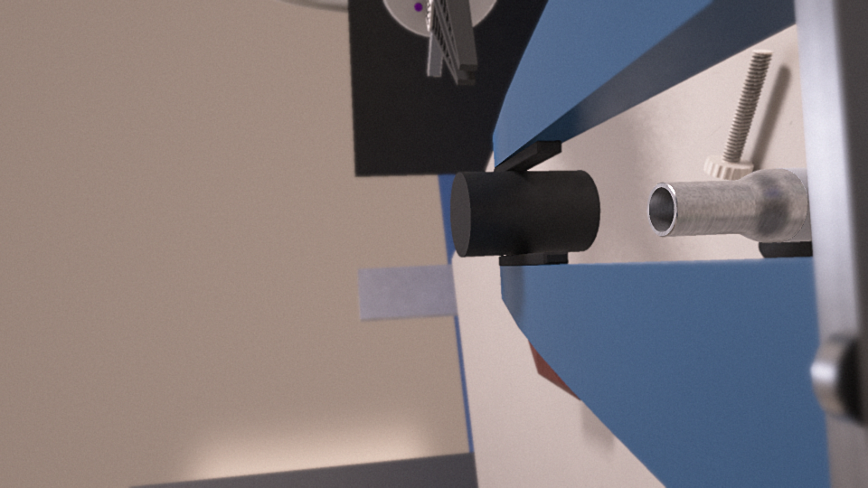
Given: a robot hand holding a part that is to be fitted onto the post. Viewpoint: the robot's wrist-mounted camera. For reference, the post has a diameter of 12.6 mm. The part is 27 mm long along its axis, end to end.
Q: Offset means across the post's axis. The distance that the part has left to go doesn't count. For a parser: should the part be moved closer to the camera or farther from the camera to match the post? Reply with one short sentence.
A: It should be moved farther from the camera.
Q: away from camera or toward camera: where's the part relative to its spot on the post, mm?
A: toward camera, 4.6 mm
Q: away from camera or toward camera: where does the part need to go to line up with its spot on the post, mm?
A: away from camera, 4.6 mm
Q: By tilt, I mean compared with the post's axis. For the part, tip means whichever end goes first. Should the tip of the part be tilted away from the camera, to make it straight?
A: No
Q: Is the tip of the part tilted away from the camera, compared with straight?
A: Yes
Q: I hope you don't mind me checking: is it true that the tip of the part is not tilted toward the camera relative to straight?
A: Yes
